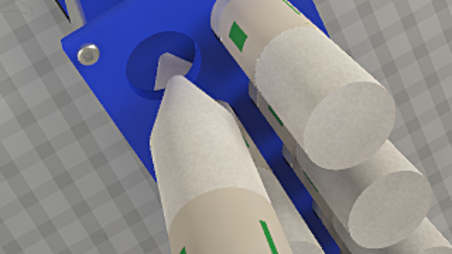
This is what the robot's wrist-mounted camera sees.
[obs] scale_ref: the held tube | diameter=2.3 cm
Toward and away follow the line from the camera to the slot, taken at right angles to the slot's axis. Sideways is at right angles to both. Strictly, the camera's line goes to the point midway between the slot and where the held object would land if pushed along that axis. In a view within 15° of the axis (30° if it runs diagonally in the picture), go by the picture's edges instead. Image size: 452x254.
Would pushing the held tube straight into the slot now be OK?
Not yet. Swing the held tube's back end 8 deg to the right, pivoting on its tip. Move the held tube 1.1 mm to the left. Then slide it straight in.
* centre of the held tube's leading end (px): (177, 83)
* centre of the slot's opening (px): (164, 66)
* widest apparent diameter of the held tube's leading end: 20 px
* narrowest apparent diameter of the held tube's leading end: 16 px
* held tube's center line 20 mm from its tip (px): (193, 136)
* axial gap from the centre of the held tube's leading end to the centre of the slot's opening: 9.4 mm
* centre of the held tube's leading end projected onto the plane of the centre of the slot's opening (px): (167, 64)
